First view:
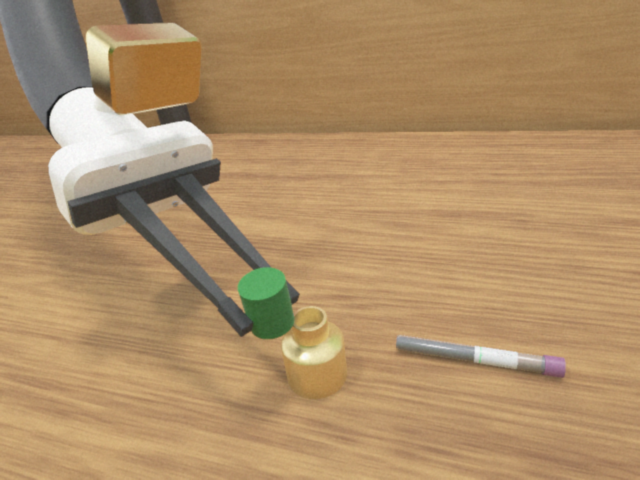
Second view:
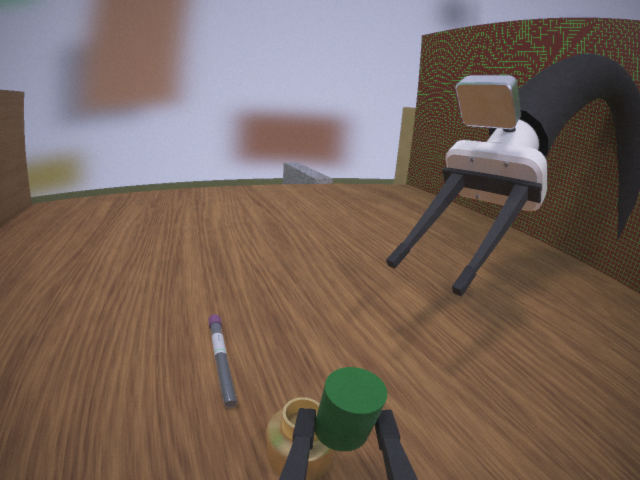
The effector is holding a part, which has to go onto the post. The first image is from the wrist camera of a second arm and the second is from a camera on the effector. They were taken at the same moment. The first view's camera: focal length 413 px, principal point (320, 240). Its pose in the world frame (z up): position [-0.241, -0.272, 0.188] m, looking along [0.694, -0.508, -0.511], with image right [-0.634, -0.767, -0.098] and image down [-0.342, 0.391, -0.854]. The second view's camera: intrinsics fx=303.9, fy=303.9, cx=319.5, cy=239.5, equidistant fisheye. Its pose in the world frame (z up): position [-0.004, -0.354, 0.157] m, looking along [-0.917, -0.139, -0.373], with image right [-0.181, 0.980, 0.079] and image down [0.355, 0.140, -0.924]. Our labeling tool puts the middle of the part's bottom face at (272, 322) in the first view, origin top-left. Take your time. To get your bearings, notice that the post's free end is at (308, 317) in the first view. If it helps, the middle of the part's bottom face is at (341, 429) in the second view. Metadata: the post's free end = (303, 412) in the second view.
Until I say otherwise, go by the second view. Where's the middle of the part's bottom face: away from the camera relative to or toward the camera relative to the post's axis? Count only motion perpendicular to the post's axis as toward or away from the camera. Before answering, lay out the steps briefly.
The second view: bottom at (341, 429), post at (303, 412)
The first view: bottom at (272, 322), post at (308, 317)
Let g be the gap along the axis, d the offset away from the second view's camera, and s the offset to the right in the second view
s ≈ 18.4 mm
In the second view it looks -6.6 mm out along the axis: 0.58 g + 0.81 d - 0.09 s = -6.6
In the first view it looks 0.5 mm out along the axis: 0.75 g - 0.53 d - 0.38 s = 0.5
Solving: g = 3.8 mm, d = -8.8 mm
Answer: toward
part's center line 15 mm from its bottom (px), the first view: (266, 302)
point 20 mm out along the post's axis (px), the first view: (304, 289)
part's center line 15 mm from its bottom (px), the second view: (348, 409)
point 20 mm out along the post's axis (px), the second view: (305, 387)
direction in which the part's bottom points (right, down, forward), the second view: [-0.16, 0.92, 0.35]
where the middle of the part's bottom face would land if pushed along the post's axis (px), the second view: (340, 433)
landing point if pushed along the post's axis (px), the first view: (273, 327)

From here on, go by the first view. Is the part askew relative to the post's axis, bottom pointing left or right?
right
